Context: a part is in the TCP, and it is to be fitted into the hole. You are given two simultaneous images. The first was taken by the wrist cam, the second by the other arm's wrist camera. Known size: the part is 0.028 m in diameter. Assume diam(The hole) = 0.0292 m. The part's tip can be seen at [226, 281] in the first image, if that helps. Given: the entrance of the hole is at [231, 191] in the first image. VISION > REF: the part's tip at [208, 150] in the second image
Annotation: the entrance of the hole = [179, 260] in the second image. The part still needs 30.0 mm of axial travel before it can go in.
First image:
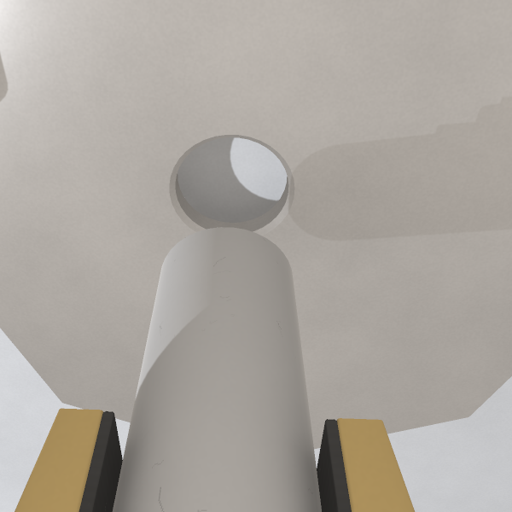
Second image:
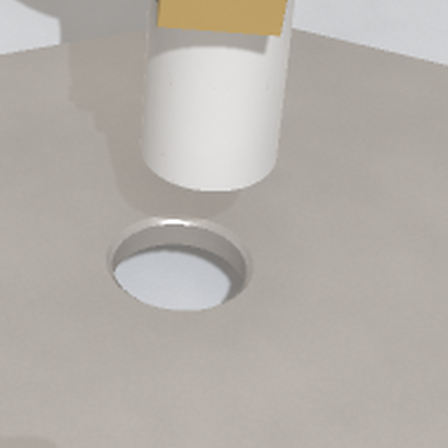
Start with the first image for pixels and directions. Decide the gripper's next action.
Move the part 4.1 mm to the near side. Then slide it straight in.
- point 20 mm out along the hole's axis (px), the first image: [230, 237]
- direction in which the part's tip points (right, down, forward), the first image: [0.04, -0.51, 0.86]
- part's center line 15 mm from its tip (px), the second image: [213, 89]
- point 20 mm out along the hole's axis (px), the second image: [185, 186]
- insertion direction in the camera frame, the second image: [-0.04, 0.83, 0.55]
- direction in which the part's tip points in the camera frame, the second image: [-0.04, 0.83, 0.55]
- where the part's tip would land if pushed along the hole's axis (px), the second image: [198, 263]
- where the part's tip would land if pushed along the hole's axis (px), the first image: [229, 204]
